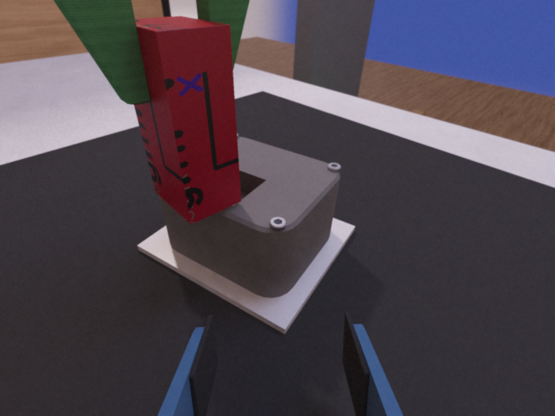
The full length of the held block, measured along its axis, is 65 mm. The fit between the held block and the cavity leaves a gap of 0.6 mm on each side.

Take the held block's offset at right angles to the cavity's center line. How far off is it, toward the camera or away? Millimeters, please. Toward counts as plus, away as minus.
+12 mm
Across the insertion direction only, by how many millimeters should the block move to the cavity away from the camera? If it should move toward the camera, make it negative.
+12 mm
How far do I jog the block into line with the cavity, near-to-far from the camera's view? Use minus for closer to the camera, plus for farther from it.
+12 mm
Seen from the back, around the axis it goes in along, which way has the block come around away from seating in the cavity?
Clockwise
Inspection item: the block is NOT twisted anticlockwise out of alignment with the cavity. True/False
True
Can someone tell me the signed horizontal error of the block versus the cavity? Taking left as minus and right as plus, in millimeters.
-12 mm
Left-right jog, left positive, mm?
-12 mm
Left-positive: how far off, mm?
12 mm
